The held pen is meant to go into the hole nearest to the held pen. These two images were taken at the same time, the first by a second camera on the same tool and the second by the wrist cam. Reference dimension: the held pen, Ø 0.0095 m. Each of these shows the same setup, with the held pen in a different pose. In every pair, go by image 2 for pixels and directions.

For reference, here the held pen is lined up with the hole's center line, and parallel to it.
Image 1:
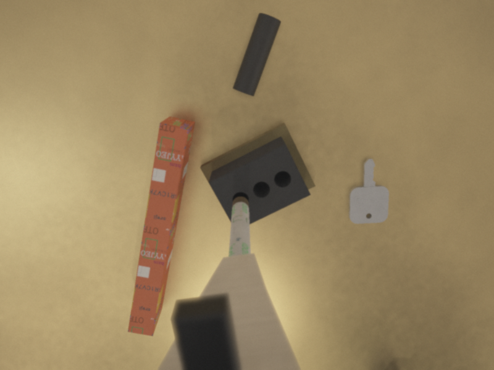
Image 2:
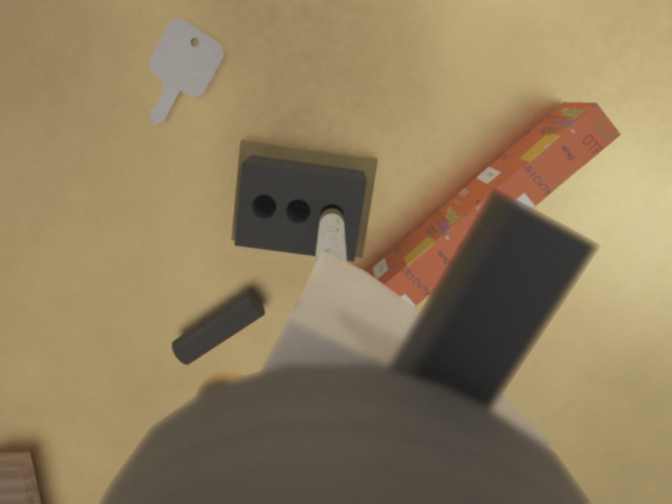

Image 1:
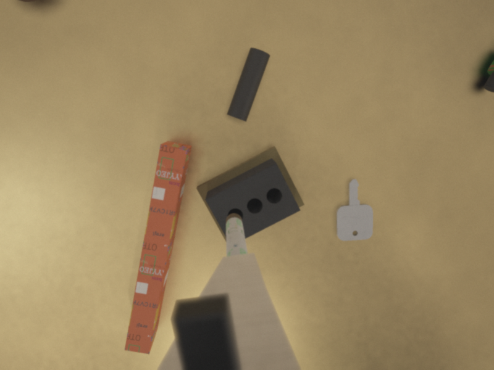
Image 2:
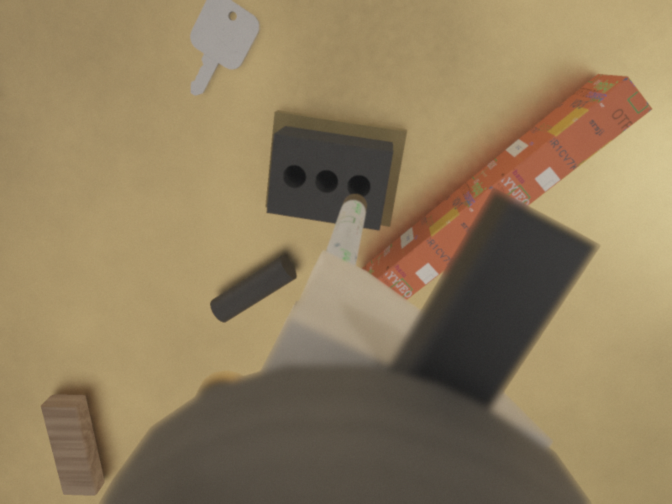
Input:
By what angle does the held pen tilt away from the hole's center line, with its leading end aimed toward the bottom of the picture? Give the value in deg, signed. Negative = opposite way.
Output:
0

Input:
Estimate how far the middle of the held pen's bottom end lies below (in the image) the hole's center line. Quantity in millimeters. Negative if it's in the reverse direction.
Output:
+2.7

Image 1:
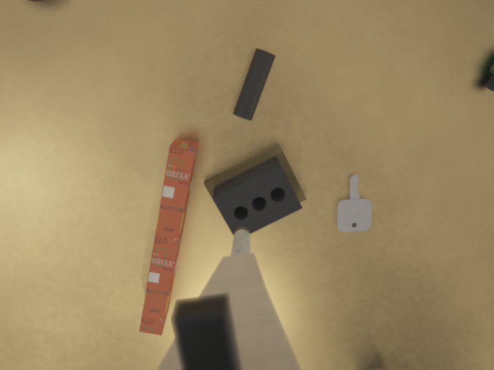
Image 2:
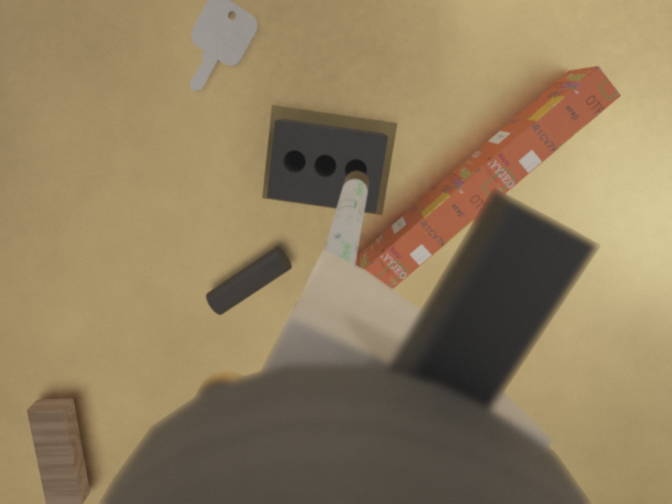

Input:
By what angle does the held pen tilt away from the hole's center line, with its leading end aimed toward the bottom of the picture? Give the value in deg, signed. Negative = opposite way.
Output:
-11

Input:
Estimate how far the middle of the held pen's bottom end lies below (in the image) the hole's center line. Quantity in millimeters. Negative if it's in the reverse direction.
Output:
+0.1

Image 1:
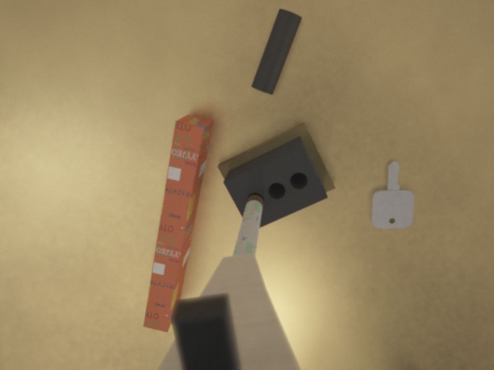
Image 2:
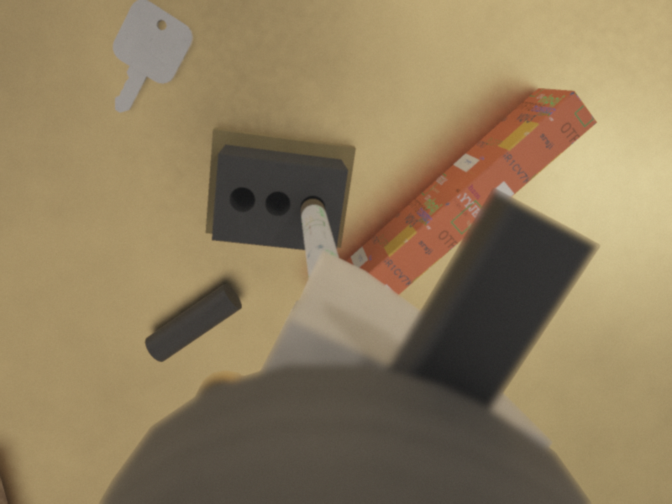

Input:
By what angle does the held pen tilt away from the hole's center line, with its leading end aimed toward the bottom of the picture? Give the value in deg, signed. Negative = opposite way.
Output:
0

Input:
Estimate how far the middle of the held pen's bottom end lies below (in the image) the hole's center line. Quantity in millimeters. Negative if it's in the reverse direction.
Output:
+0.2

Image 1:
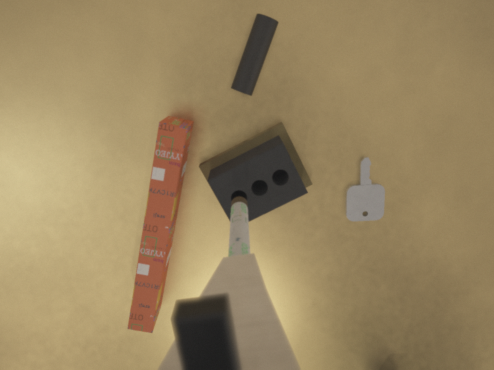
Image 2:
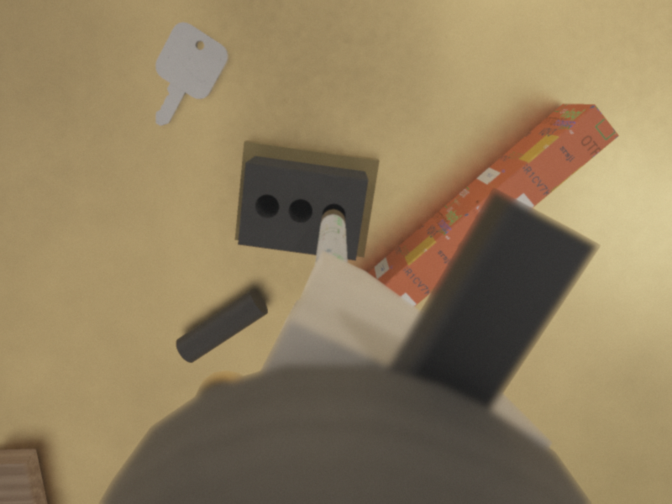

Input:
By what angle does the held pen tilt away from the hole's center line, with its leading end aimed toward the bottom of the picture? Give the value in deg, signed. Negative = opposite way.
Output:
0

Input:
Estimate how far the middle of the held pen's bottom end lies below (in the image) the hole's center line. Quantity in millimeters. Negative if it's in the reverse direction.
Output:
-0.1
